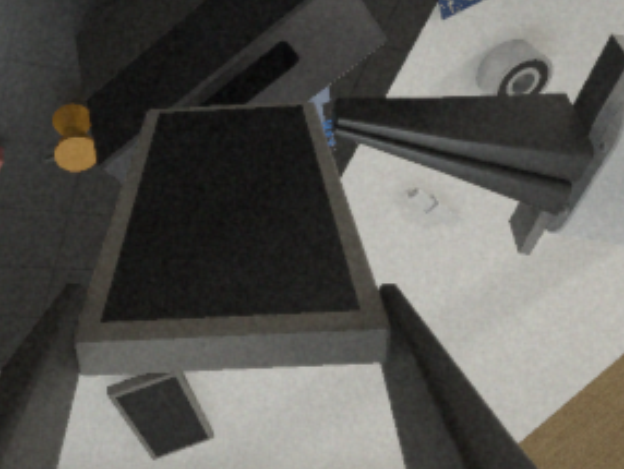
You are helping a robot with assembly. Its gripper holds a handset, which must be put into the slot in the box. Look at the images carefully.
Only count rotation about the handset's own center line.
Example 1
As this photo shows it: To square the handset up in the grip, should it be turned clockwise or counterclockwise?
clockwise
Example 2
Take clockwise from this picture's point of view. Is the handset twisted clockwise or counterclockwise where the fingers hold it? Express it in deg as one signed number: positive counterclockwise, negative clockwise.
3.2
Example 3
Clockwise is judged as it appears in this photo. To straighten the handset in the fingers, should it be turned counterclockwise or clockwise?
clockwise
